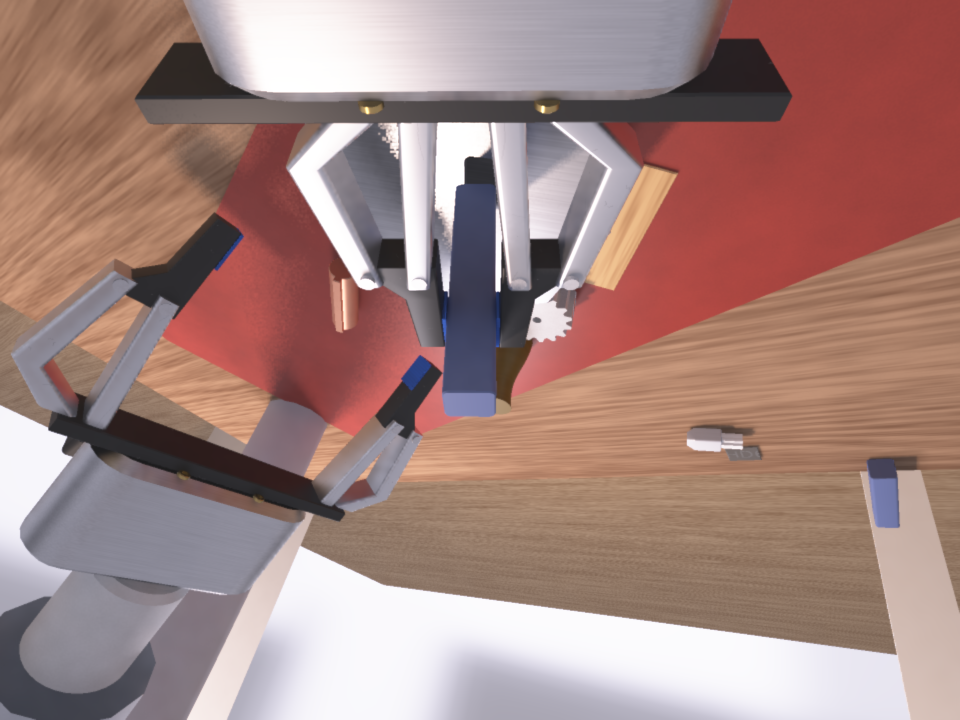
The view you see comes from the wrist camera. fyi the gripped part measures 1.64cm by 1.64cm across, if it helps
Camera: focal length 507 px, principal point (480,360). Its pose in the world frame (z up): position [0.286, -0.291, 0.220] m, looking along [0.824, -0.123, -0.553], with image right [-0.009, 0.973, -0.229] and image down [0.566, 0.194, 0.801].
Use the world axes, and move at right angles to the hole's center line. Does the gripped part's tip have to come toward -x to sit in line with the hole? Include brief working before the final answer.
Move to the right ≈ 1.0 mm, along [0.28, 0.96, 0.00]
Move further from the camera ≈ -9.2 mm, along [0.96, -0.28, 0.00]
x: 1.0 × 0.28 + -9.2 × 0.96 = -8.6 mm
Final answer: Yes
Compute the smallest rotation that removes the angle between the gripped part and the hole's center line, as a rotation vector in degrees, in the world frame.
[12, -1, 0]
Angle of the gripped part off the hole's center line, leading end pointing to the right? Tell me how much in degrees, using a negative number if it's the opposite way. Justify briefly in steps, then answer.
Leading end at (475,200)
50 mm back along its center line: (473,291)
If it were straight, that would be at (443,286)
The difference has a component of 29.2 px to the right
At about 2.78 px/mm, that's 29.2 / 2.78 = 10.5 mm
Its tail end leans asin(10.5 / 50) = 12° that way, so its leading end points to the left
Final answer: -12
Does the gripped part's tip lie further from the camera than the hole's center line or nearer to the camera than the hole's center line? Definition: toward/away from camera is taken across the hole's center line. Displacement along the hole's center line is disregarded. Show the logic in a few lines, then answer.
Leading end at (475,200), hole at (486,178)
Gap along the axis ≈ 3.3 mm
Pushed straight in, it lands at (477,195)
Its miss has a component of 18.3 px further from the camera
Scale that way ≈ 2.0 px/mm
Offset = 18.3 / 2.0 = 9.2 mm
Final answer: Further
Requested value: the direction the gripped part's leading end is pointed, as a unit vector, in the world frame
[-0.02, -0.21, -0.98]
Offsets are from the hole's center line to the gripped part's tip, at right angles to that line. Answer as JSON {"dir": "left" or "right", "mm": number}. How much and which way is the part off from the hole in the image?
{"dir": "left", "mm": 1.0}
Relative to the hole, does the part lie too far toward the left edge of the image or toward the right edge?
It lies too far toward the left edge.
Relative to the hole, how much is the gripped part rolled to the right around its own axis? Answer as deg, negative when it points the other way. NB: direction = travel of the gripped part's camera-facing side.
-1
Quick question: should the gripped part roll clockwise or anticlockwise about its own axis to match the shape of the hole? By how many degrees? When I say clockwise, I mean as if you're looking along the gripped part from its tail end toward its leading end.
Clockwise, 1 degree
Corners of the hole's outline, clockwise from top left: (463,154), (510,161), (507,201), (464,194)
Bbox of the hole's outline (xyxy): [463, 154, 510, 201]
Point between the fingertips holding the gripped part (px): (472,333)
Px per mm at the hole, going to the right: 2.5
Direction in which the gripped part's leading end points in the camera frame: [0.02, -0.83, 0.55]
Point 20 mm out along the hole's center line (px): (474,210)
